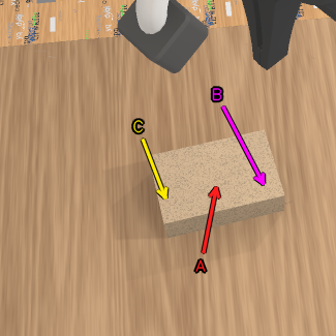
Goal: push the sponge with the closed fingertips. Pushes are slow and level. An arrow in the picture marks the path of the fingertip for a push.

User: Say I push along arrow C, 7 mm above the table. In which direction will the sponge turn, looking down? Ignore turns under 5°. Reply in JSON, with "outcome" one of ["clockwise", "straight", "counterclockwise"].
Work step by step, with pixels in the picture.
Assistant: The push goes from [143, 139] to [165, 197].
In the picture, it goes mostly down.
The center of mass is at [216, 183]. Projected to the push's height, it's at [217, 187].
The push's line passes left of the center of mass.
Pushing down, left of the center of mass, turns it counterclockwise.
Answer: {"outcome": "counterclockwise"}
